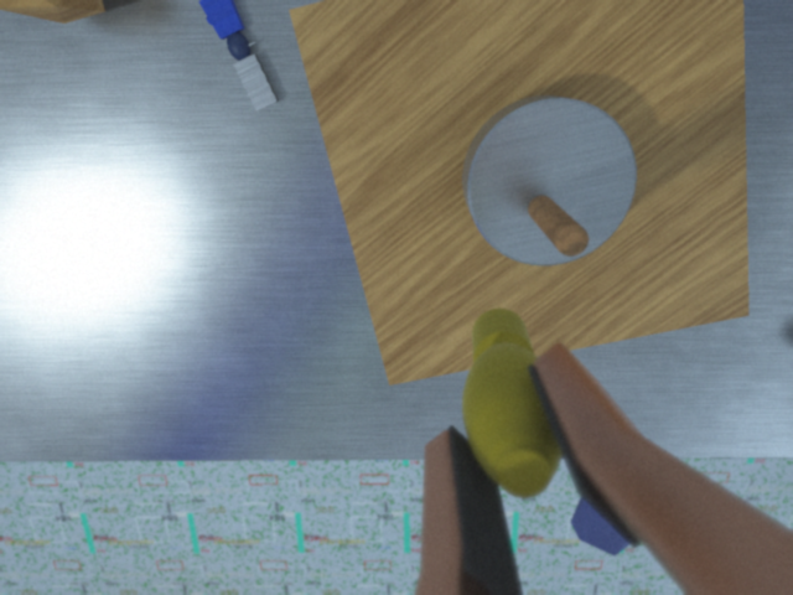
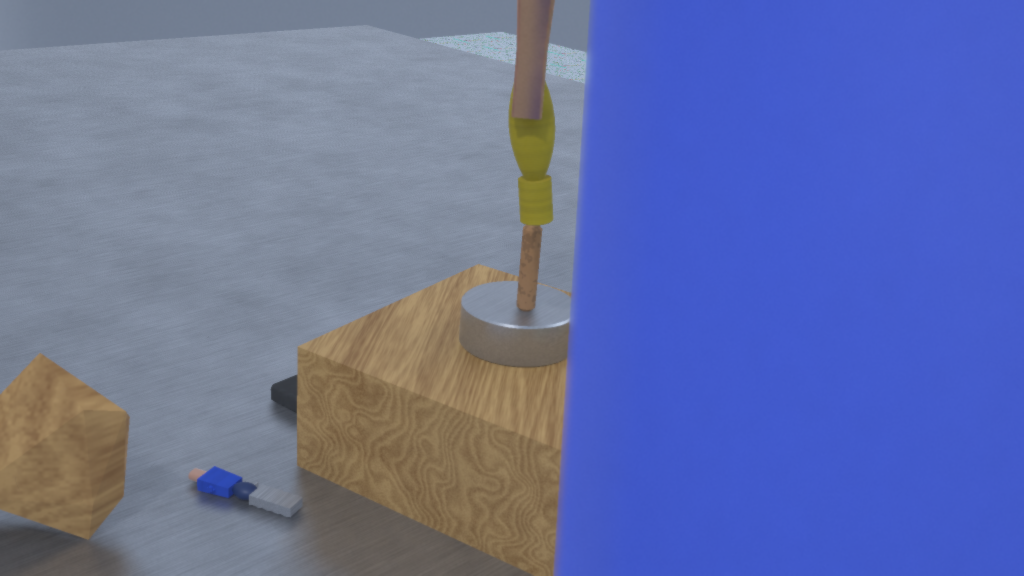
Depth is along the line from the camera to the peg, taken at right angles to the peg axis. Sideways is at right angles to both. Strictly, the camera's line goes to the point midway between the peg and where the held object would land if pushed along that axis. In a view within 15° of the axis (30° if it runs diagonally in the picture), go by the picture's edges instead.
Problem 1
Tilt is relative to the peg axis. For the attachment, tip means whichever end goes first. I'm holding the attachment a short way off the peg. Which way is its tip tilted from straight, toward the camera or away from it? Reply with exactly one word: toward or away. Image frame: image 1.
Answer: away
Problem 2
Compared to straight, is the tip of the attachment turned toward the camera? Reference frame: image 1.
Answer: No
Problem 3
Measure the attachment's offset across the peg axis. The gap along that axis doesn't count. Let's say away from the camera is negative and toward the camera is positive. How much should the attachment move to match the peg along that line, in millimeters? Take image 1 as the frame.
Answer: +6.2 mm
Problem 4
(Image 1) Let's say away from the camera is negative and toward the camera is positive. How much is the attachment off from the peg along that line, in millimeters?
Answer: -6.2 mm
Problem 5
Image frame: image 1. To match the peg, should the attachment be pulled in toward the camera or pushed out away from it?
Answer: Pulled in
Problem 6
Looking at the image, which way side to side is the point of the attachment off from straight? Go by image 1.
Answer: Right
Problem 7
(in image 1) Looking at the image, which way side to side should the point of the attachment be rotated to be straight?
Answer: Left
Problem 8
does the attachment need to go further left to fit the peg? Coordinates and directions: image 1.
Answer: no
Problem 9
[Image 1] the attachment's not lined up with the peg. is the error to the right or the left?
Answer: to the left
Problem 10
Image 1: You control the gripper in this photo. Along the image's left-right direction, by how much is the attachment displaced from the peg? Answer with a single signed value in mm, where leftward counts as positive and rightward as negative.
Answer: +26.1 mm
